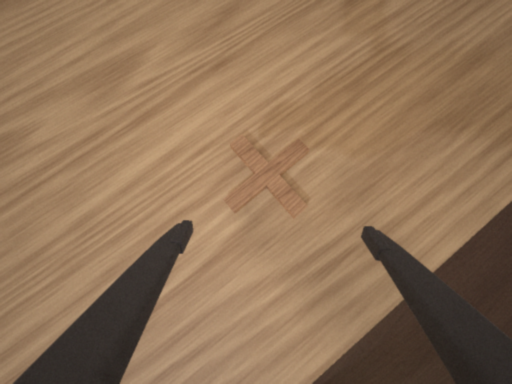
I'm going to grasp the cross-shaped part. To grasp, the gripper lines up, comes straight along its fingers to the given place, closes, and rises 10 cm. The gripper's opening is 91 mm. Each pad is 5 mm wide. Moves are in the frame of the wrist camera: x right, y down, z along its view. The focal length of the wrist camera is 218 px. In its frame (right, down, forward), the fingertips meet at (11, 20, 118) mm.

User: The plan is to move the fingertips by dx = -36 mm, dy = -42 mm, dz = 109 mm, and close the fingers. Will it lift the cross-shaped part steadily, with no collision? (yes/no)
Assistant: no

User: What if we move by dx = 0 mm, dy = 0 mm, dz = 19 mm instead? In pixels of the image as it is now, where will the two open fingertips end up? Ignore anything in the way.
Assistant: (202, 221) and (346, 225)

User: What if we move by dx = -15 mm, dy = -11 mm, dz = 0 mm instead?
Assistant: (166, 206) and (334, 211)

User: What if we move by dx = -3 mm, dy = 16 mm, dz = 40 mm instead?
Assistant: (205, 238) and (330, 243)
